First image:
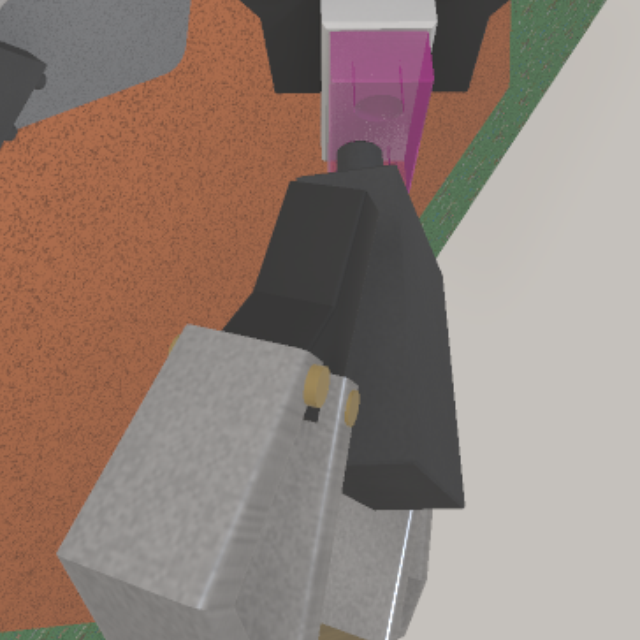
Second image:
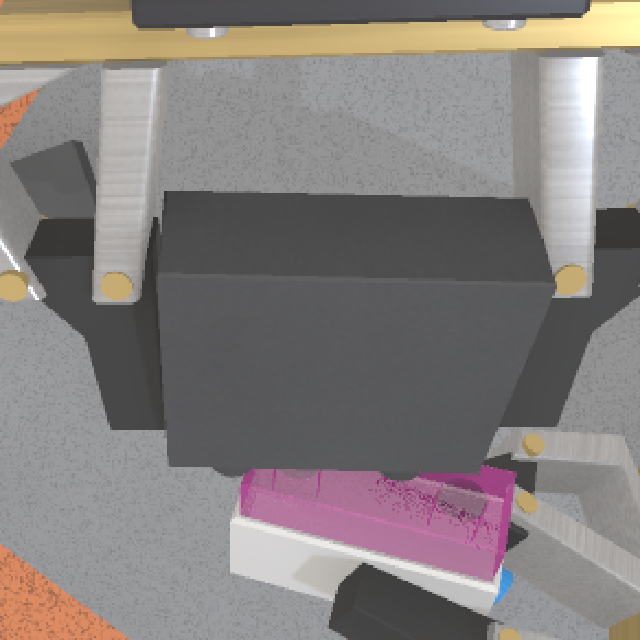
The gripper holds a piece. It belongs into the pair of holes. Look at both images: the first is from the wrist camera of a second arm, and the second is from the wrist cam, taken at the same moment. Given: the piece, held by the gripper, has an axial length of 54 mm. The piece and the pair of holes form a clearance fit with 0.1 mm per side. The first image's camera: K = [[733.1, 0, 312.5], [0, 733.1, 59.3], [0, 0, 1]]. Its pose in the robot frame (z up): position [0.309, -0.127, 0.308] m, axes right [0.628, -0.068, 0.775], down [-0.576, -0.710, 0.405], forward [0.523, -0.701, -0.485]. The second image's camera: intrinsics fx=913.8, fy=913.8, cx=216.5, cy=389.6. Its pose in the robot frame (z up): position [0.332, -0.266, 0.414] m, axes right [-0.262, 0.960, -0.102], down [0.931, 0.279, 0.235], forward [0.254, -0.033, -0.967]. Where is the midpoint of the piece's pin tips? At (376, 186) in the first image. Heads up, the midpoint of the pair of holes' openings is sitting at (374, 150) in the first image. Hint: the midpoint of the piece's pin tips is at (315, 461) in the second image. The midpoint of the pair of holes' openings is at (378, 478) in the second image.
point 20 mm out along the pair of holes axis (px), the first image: (380, 249)

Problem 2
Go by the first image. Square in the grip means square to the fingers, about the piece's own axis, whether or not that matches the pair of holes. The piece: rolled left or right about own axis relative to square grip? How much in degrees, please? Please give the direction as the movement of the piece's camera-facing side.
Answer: 0 degrees
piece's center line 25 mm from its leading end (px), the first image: (382, 309)
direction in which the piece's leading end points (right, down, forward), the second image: [-0.01, 0.63, 0.78]
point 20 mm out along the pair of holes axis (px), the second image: (394, 411)
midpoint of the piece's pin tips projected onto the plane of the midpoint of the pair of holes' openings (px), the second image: (314, 467)

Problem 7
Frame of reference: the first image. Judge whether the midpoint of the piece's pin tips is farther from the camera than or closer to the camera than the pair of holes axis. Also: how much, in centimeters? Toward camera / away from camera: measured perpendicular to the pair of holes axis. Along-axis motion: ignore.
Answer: 1.17 cm farther

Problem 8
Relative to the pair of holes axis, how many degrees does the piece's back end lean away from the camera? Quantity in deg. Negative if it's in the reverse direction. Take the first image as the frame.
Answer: -1
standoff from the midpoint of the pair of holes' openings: 0.19 cm
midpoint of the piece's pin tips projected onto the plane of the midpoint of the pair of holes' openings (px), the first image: (376, 177)
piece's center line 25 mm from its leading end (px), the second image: (329, 372)

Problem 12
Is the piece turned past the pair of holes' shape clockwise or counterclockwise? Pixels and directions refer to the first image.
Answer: counterclockwise
